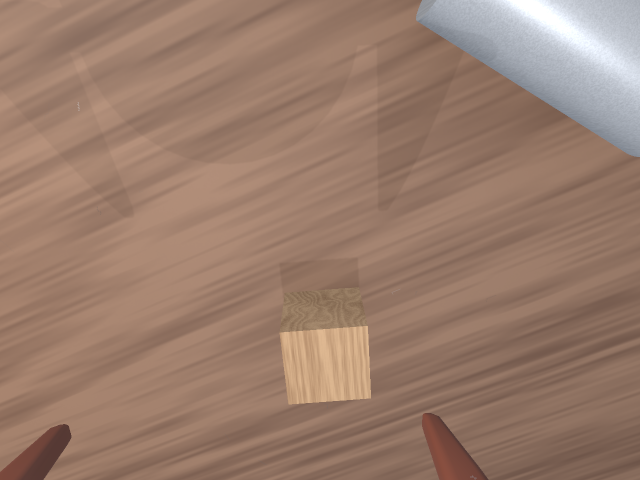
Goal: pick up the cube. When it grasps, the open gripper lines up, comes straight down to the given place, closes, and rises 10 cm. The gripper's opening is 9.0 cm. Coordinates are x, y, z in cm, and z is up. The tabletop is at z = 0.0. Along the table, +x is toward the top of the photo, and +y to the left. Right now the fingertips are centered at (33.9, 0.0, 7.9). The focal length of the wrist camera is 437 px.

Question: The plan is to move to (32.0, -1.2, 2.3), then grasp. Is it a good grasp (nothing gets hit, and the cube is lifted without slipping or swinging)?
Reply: Yes.

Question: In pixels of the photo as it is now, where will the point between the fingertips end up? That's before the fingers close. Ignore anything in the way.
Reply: (300, 358)
